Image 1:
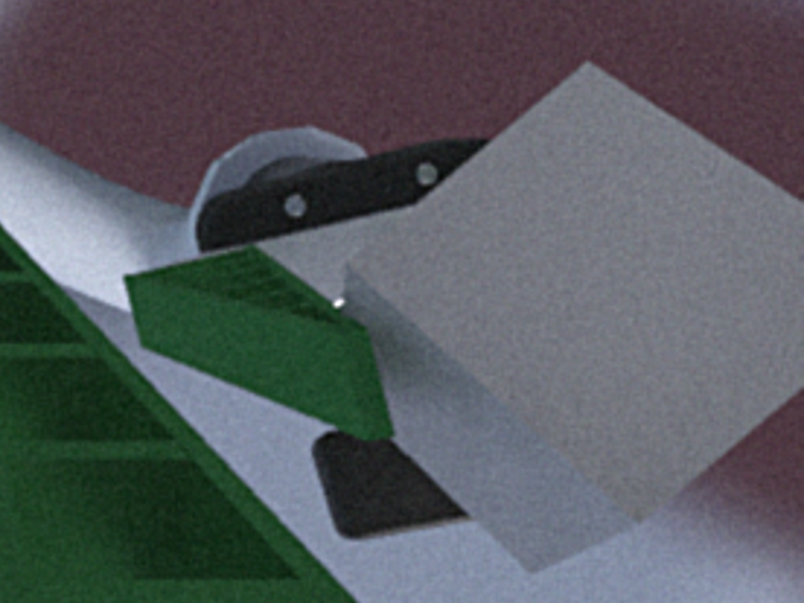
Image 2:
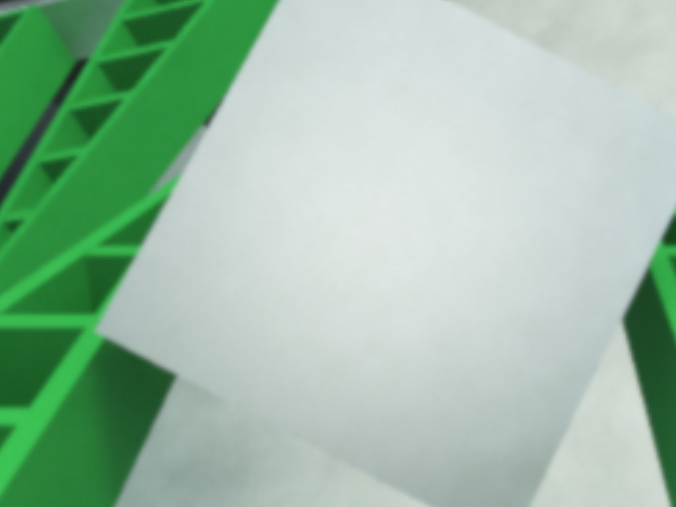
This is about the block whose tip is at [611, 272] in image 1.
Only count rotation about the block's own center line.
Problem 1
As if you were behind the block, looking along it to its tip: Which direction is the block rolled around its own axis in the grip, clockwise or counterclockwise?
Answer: clockwise
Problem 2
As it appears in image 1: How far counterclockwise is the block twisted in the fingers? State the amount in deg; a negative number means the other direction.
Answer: 27
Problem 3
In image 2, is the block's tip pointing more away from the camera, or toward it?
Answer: away
